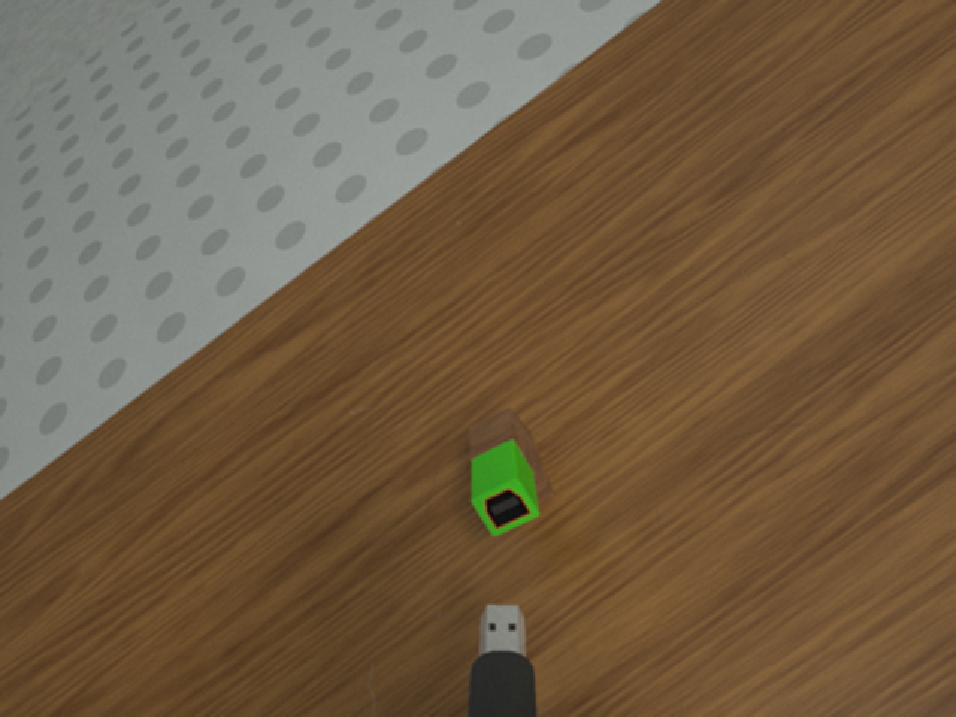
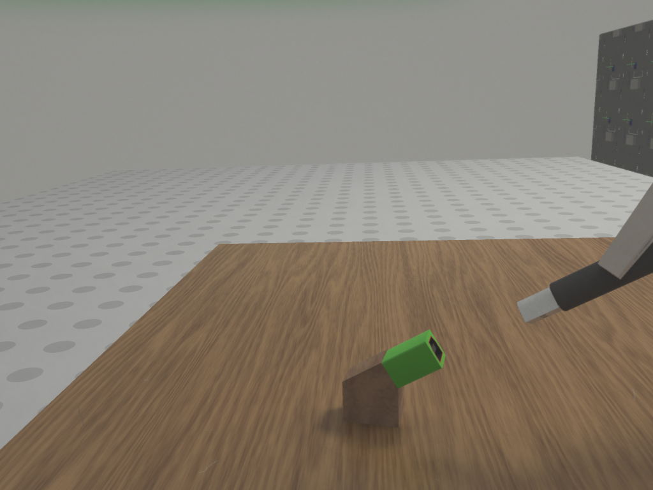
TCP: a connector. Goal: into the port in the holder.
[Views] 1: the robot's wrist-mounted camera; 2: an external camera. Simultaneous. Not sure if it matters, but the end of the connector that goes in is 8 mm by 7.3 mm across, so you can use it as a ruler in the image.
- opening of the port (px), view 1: (505, 507)
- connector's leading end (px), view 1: (502, 619)
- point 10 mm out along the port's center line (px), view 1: (507, 534)
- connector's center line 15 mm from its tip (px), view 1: (502, 685)
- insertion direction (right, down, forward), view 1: [-0.01, -0.37, 0.93]
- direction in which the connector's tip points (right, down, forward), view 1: [0.03, -0.39, 0.92]
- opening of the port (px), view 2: (435, 348)
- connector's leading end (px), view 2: (523, 313)
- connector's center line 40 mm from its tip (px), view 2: (643, 258)
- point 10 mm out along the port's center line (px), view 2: (460, 336)
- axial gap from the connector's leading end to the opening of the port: 33 mm
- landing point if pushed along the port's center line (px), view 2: (436, 354)
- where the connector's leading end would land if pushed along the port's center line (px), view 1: (497, 517)
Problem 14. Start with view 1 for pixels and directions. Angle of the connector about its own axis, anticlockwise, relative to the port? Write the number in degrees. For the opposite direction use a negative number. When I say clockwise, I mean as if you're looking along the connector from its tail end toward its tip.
-28
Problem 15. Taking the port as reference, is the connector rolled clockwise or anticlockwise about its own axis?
clockwise
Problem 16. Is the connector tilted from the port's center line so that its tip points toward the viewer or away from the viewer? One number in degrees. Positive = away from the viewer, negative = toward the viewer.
-1
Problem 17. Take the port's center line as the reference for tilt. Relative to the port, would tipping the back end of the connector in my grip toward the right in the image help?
Yes
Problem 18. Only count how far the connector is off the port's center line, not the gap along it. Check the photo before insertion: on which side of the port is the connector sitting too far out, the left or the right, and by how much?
The left, 2 mm
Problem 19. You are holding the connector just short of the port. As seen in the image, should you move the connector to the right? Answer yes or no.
Yes
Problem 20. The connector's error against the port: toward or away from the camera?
Away
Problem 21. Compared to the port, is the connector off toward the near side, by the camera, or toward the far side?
Toward the far side, 2 mm.
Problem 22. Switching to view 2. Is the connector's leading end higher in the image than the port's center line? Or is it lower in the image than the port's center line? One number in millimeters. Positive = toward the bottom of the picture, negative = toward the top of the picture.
2
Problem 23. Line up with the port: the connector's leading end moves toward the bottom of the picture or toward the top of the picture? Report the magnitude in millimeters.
up, 2 mm
